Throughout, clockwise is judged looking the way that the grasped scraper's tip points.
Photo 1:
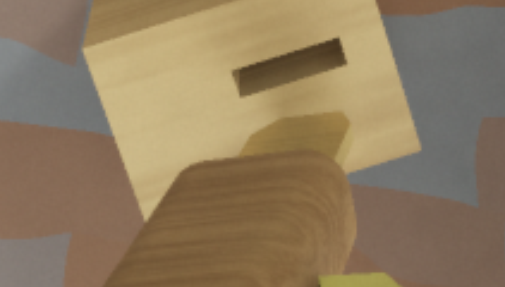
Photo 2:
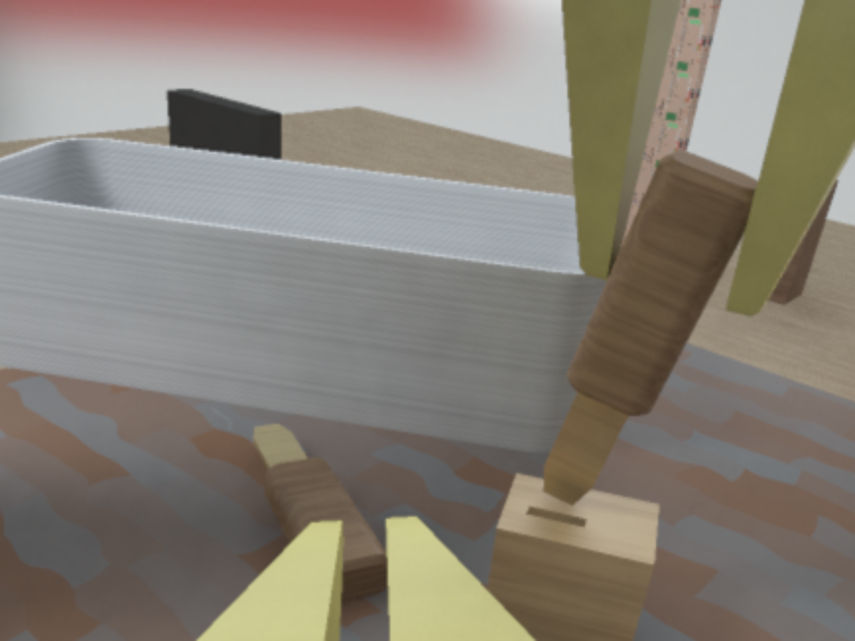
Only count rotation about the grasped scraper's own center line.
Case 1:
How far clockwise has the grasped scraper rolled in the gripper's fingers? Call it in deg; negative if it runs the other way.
-8
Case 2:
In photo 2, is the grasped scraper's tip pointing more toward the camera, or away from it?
Away
